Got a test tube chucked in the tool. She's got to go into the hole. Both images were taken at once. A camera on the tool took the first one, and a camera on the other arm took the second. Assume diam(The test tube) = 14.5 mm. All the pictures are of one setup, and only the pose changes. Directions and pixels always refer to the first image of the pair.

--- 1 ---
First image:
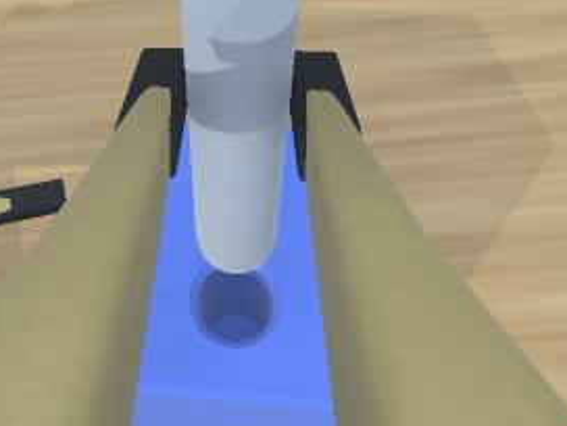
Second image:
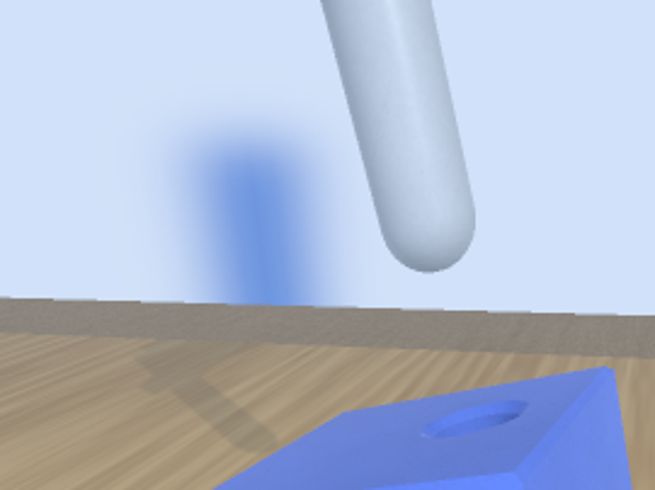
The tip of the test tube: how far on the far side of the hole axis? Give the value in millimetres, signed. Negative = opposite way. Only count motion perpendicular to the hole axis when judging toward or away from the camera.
0
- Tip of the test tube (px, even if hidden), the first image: (236, 246)
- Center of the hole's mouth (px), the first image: (235, 297)

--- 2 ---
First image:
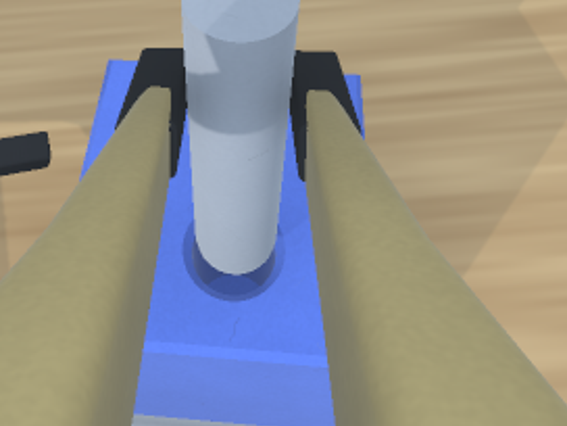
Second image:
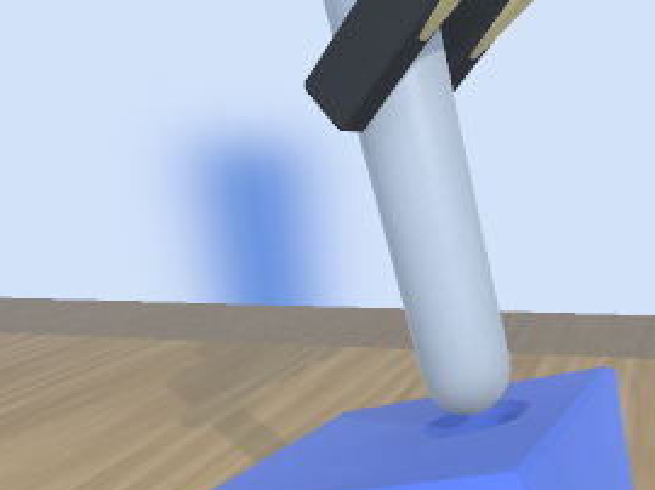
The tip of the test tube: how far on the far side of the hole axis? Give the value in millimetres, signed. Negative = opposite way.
0
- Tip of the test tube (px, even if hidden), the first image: (235, 247)
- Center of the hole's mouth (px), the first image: (233, 247)

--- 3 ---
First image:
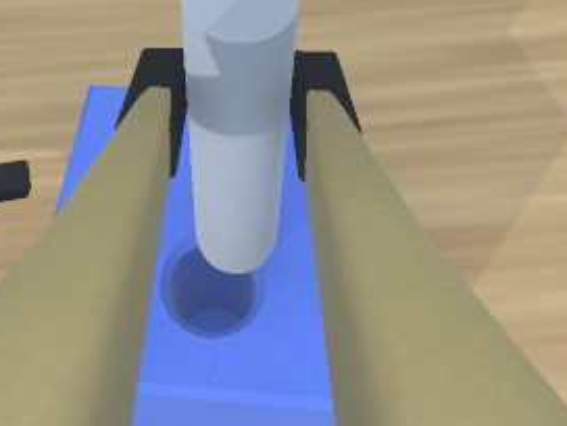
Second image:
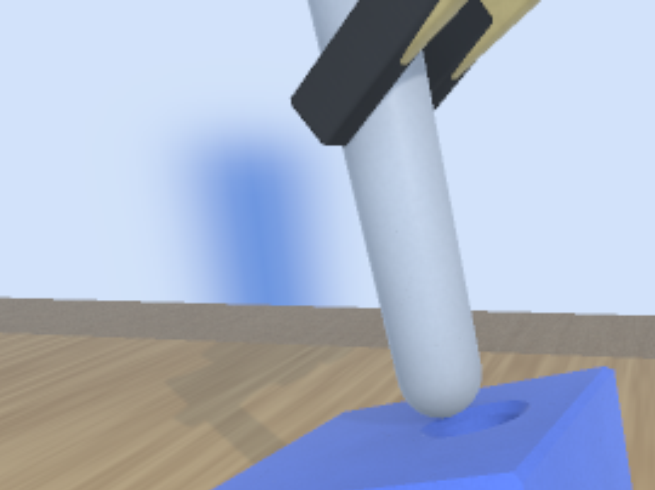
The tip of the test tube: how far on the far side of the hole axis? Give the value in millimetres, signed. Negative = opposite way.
+6
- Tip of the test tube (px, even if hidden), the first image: (236, 246)
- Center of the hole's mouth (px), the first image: (213, 281)
